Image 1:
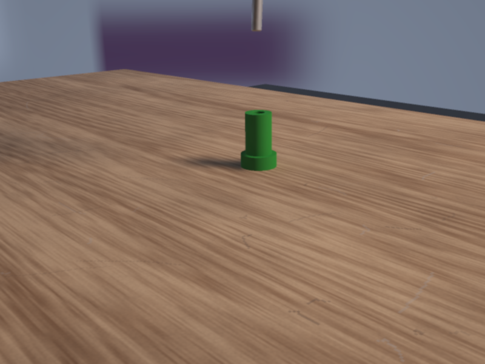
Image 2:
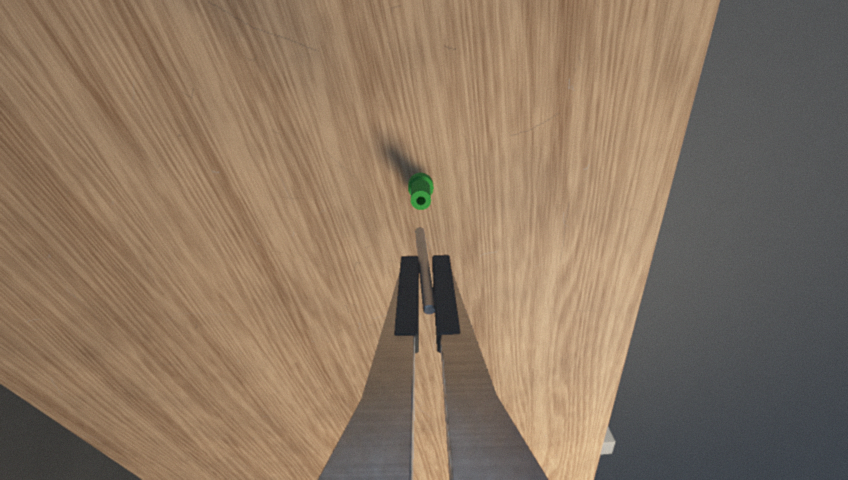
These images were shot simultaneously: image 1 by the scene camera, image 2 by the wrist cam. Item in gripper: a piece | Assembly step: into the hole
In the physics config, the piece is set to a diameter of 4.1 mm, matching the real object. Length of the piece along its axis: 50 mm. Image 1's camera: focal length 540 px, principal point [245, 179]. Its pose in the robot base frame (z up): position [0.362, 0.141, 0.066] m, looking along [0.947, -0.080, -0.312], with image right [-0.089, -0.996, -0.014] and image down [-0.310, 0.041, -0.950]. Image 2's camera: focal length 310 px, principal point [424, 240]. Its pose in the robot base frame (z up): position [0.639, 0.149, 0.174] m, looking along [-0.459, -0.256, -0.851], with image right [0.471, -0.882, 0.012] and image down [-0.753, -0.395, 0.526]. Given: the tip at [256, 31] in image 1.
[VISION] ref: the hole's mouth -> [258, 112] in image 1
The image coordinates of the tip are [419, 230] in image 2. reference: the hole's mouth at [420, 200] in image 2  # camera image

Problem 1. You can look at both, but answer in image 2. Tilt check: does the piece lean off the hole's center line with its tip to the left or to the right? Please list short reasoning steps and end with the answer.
Tip at [419, 230]
30 mm back along its center line: [424, 271]
If it were straight, that would be at [419, 272]
The difference has a component of 5.1 px to the right
At about 2.76 px/mm, that's 5.1 / 2.76 = 1.8 mm
Its tail end leans asin(1.8 / 30) = 3° that way, so its tip points to the left
So: Left
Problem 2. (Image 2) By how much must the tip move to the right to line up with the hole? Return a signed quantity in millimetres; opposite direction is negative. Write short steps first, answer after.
Tip at [419, 230], hole at [420, 200]
Gap along the axis ≈ 32.0 mm
Pushed straight in, it lands at [419, 200]
Its miss has a component of 1.2 px to the left
Scale that way ≈ 1.88 px/mm
Offset = 1.2 / 1.88 = 0.6 mm
So: +0.6
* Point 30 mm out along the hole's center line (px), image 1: [257, 36]
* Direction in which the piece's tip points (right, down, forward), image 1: [-0.03, 0.96, 0.28]
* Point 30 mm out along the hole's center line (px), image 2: [421, 228]
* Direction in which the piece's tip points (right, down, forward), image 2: [-0.07, -0.52, 0.85]
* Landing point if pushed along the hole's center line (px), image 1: [256, 112]
